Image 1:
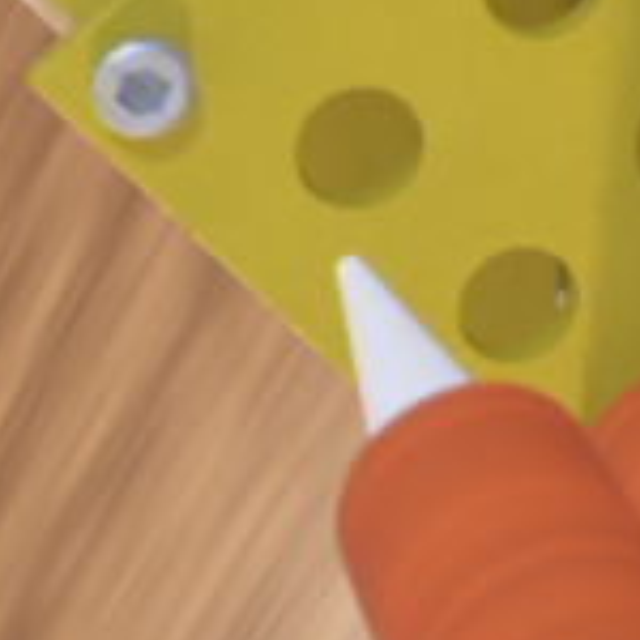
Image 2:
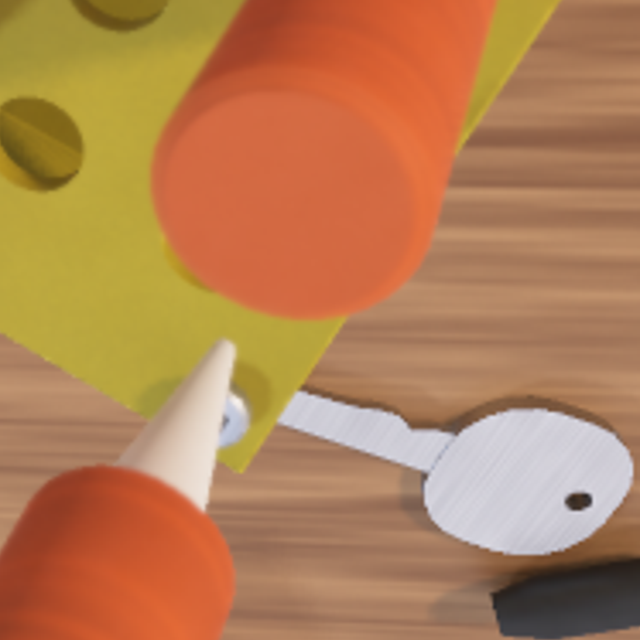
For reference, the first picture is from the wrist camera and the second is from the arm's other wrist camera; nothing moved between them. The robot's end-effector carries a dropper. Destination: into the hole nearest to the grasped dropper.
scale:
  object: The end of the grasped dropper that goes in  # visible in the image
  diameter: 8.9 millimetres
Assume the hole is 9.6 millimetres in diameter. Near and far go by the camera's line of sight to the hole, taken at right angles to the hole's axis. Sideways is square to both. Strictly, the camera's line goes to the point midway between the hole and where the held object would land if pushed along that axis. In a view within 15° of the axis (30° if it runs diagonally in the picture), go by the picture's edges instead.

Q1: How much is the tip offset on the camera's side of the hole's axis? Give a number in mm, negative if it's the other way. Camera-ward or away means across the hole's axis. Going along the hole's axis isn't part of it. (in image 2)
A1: 0
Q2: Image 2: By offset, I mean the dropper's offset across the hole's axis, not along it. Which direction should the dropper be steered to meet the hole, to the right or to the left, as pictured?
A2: It should be steered to the left.
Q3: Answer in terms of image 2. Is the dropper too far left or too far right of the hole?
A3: right
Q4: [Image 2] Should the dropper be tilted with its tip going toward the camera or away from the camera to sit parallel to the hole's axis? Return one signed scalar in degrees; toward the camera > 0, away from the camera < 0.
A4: 3
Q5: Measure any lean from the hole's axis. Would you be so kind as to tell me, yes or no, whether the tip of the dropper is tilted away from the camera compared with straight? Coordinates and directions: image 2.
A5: Yes
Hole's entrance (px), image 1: (359, 148)
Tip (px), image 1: (349, 269)
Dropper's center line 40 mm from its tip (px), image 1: (513, 593)
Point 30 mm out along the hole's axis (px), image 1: (444, 317)
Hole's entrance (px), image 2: (213, 245)
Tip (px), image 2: (224, 348)
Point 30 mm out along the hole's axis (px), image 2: (123, 424)
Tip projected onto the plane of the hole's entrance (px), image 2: (259, 268)
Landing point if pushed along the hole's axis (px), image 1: (317, 192)
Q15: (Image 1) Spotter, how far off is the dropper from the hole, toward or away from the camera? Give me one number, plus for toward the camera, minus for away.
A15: -2 mm
